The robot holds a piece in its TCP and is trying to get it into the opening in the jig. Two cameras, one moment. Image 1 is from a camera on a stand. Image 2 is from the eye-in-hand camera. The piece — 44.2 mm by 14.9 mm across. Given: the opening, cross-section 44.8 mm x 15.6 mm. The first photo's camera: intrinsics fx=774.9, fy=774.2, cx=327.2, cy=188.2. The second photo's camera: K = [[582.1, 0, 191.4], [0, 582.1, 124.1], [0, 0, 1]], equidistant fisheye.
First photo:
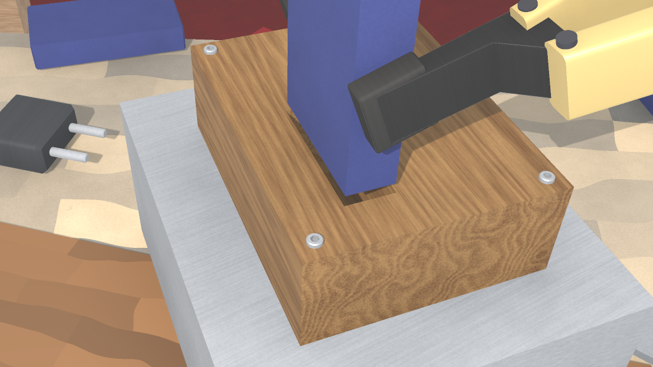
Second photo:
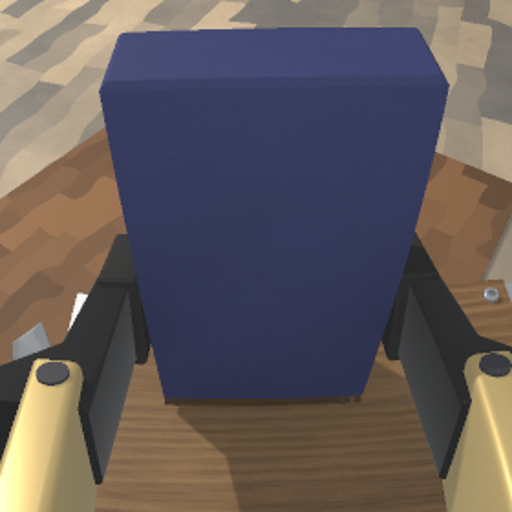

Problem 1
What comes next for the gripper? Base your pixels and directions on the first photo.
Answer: It's lined up and straight, so guide it straight in.
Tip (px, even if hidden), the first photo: [338, 143]
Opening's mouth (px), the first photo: [338, 149]
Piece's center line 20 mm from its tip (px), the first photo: [342, 85]
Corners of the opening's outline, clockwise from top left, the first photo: [285, 111], [332, 100], [396, 192], [344, 206]
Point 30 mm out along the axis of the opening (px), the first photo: [343, 61]
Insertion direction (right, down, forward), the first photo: [-0.04, 0.74, 0.68]
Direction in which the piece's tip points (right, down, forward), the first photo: [-0.04, 0.74, 0.68]
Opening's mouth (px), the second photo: [262, 377]
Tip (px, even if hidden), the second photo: [263, 372]
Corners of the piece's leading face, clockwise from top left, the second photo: [173, 348], [351, 345], [357, 393], [168, 396]
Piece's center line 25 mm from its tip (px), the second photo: [266, 311]
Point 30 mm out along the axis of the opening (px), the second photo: [267, 303]
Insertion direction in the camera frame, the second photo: [0.07, 0.80, 0.59]
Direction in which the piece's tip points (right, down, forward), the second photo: [0.07, 0.80, 0.59]
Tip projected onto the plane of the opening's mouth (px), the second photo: [262, 377]
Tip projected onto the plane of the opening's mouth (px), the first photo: [337, 149]
